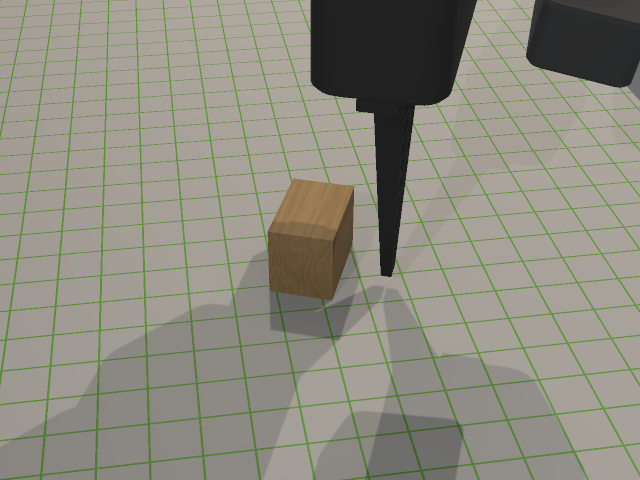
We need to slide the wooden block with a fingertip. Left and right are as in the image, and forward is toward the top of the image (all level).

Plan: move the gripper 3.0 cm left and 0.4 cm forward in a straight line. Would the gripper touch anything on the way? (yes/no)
yes
